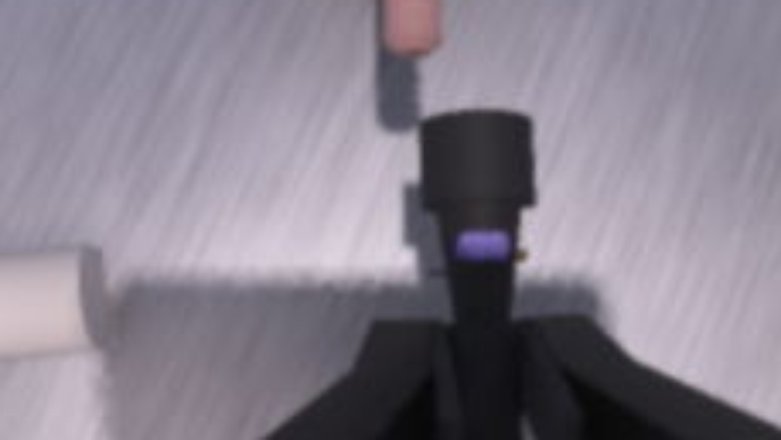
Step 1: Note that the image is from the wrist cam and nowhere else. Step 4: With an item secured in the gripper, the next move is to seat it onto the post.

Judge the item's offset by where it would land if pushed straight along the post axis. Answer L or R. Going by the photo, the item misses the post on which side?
R
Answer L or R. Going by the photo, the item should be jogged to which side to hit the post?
L
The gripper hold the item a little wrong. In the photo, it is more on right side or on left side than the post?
Right side
